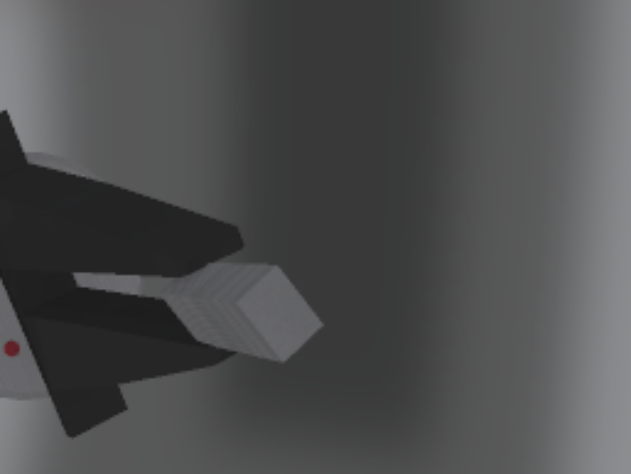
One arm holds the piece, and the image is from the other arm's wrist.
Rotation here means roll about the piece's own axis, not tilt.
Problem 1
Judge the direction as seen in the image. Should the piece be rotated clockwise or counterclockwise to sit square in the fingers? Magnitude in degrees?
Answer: clockwise, 17°
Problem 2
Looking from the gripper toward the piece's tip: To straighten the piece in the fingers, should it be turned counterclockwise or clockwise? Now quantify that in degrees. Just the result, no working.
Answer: counterclockwise, 17°
